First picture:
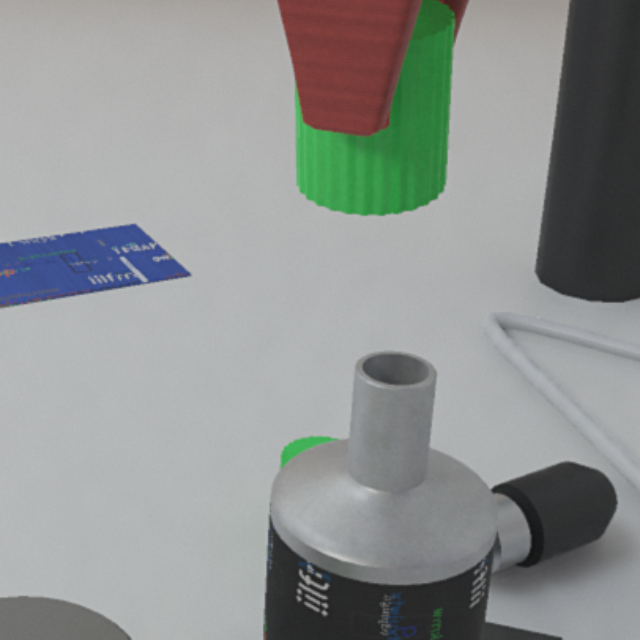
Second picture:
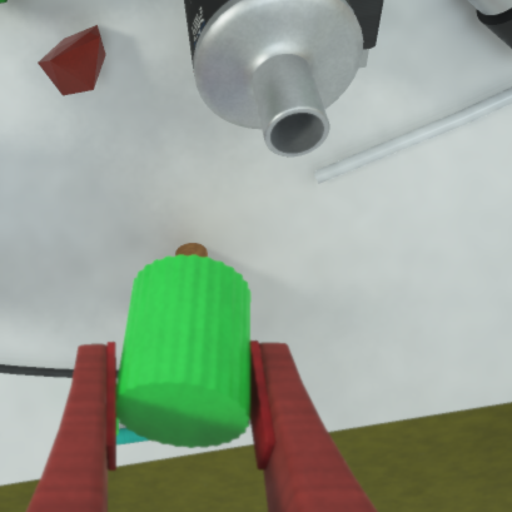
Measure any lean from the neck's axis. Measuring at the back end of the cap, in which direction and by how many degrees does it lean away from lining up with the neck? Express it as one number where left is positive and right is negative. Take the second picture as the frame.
+8°
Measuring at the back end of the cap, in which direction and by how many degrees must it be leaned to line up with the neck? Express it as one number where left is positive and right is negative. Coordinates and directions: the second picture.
-8°
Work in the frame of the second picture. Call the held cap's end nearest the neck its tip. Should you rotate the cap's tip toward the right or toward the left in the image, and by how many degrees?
Toward the left, 8°
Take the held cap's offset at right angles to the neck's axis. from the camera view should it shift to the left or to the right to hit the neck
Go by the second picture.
to the right
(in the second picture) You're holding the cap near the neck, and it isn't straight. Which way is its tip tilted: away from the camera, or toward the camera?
away
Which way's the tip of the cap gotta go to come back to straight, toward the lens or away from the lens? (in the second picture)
Toward
